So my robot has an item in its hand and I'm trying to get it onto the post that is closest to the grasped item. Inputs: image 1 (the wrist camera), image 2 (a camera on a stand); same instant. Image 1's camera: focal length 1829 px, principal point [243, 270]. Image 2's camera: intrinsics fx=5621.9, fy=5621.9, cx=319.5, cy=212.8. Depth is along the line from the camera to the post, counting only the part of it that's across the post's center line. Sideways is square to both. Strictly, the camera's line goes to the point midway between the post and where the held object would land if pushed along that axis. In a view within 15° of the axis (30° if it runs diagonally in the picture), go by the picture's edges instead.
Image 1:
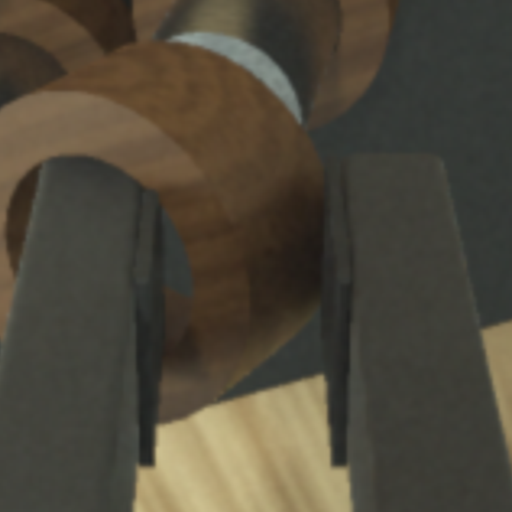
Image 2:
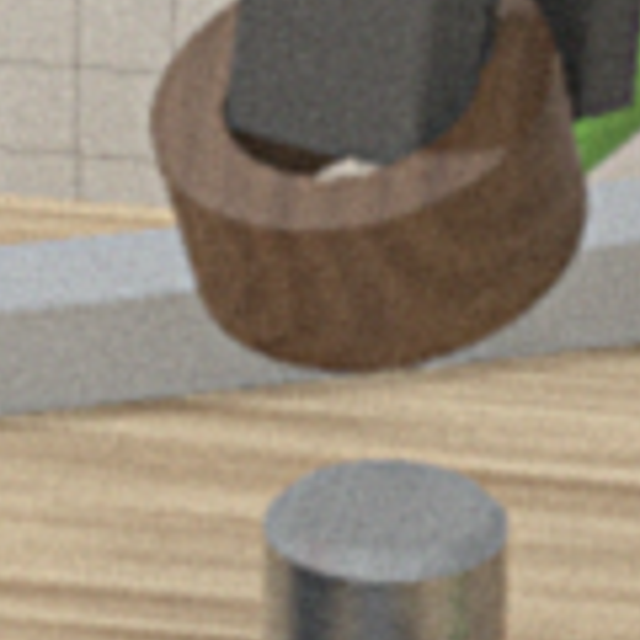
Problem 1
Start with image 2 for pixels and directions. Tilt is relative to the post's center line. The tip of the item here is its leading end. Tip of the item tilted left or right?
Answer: Right
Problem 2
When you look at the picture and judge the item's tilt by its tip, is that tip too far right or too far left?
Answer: The tip is too far right.
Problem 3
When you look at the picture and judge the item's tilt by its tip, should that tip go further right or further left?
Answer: The tip should go further left.
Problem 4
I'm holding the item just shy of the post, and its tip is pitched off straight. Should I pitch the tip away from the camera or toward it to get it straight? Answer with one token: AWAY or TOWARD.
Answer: TOWARD
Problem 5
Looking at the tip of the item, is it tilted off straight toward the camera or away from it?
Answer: Away
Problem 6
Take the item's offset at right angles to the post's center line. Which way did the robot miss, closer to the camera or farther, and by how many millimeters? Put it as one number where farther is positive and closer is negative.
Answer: +4.0 mm
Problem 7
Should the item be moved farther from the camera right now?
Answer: No
